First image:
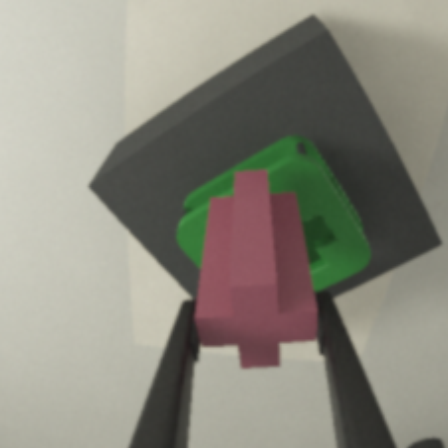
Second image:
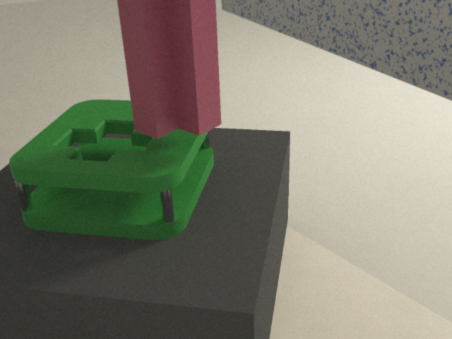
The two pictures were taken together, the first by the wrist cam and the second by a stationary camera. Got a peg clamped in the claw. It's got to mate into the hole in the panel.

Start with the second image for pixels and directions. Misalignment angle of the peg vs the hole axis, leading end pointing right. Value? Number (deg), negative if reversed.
1
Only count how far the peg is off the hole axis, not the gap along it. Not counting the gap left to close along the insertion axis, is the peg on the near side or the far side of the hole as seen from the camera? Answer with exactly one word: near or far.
near
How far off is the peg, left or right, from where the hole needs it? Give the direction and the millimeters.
33.1 mm right
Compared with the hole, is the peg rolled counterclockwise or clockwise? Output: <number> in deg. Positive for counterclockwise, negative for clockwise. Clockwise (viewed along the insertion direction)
-29
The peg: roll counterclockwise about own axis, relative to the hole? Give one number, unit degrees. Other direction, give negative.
-29
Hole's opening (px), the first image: (292, 245)
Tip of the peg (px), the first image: (254, 208)
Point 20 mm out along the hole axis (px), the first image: (295, 270)
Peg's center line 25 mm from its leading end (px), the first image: (254, 238)
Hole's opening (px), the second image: (105, 138)
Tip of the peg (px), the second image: (178, 119)
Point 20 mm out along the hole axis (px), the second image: (99, 97)
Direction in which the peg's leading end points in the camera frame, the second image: [0.04, 0.87, 0.49]
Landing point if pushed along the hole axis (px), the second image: (179, 142)
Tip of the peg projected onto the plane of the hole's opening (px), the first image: (254, 196)
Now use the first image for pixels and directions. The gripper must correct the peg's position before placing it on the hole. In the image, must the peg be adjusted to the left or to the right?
To the right
